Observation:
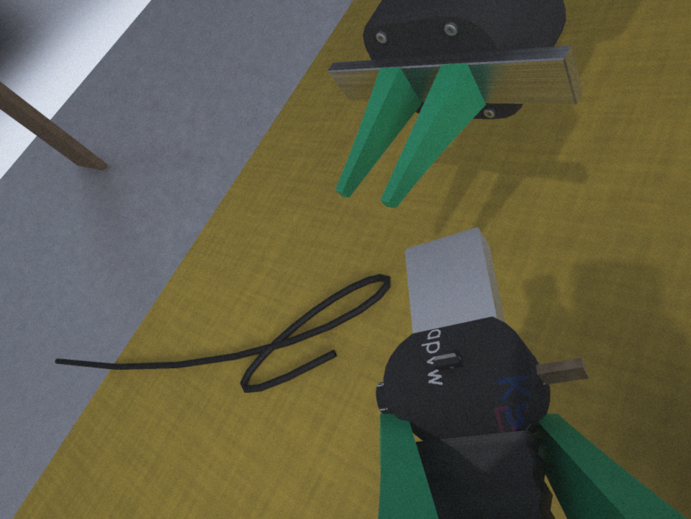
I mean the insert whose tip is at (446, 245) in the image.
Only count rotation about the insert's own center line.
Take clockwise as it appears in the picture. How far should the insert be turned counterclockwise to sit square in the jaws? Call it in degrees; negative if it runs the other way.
-31
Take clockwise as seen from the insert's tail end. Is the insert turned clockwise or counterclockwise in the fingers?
counterclockwise
